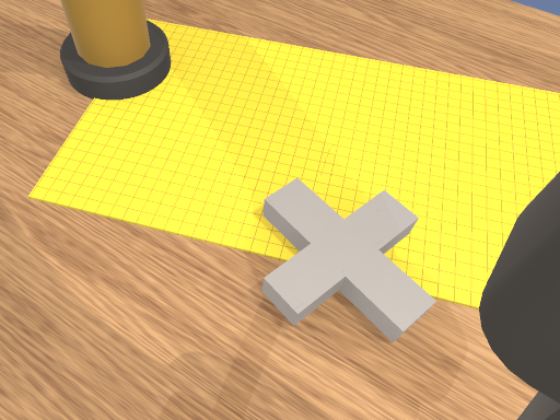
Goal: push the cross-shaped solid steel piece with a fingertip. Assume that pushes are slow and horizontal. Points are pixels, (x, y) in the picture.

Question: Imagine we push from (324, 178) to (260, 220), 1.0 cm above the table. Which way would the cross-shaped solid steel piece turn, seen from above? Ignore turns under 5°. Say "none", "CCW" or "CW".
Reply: CCW
